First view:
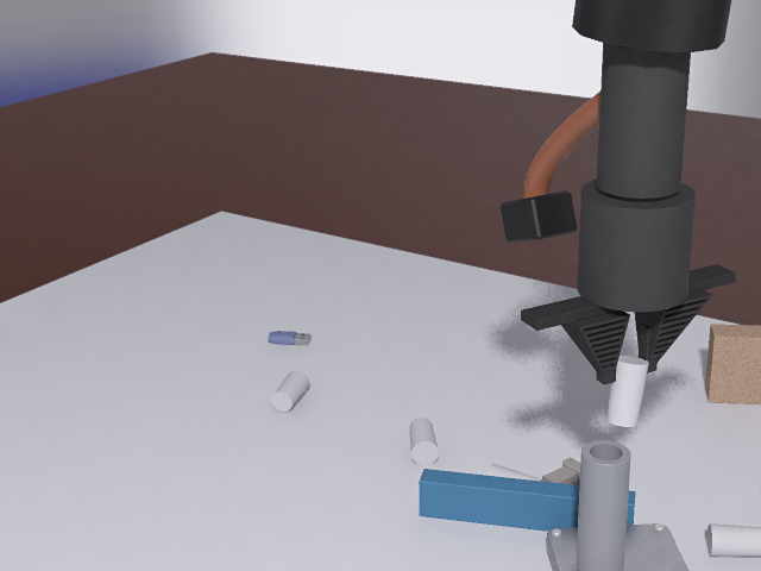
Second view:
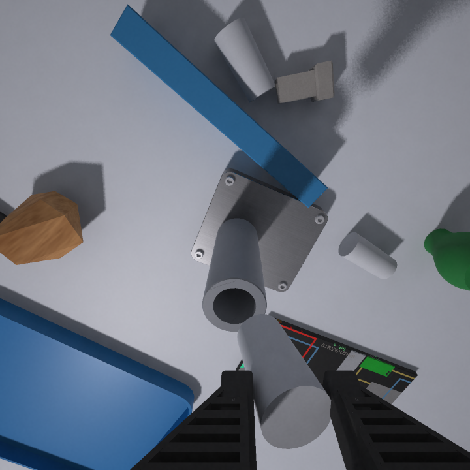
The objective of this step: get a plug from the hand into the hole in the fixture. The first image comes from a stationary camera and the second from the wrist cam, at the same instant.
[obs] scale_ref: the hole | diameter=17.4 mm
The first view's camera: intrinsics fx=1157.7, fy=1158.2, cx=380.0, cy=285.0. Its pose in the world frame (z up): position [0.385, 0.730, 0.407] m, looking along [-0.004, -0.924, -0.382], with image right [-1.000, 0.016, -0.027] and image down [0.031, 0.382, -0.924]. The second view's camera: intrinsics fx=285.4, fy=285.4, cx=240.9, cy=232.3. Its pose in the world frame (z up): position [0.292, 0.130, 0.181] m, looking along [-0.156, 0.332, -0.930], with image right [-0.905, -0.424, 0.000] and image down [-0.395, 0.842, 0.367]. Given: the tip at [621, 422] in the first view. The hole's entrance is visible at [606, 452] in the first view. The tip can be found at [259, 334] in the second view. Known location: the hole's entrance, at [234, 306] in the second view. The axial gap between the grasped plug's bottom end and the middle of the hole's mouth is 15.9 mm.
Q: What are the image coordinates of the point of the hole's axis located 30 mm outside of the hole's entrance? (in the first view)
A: [608, 402]

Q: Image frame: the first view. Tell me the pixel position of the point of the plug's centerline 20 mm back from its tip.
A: [627, 386]

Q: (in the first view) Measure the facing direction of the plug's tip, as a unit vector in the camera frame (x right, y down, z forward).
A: [-0.11, 0.98, 0.19]

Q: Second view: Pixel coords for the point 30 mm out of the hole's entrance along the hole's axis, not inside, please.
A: [232, 366]

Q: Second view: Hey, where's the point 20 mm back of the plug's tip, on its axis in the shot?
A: [278, 375]

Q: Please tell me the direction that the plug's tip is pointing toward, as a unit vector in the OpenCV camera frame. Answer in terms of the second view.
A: [-0.21, -0.24, 0.95]

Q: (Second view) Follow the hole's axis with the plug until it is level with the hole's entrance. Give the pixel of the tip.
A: [257, 307]

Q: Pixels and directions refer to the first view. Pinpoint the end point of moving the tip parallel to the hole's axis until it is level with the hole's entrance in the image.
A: [620, 448]

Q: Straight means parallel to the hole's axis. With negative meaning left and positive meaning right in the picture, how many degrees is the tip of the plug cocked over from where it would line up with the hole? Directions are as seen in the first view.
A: -5.0°

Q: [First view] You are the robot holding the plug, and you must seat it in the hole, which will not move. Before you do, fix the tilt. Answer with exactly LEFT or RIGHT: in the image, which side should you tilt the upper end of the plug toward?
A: LEFT

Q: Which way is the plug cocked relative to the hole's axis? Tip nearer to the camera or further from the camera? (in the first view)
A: Nearer

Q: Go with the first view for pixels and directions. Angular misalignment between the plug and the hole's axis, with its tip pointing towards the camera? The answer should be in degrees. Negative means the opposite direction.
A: +12.9

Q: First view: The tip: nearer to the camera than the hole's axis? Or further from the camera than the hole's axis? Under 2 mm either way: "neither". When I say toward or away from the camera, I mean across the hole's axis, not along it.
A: Further

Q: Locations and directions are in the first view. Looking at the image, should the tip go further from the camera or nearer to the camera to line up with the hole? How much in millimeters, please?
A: 5.4 mm nearer
